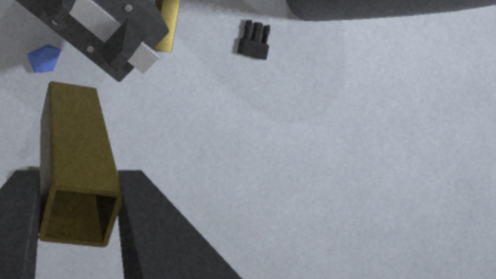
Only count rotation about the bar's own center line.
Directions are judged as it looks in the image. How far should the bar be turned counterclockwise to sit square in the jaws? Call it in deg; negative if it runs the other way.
12
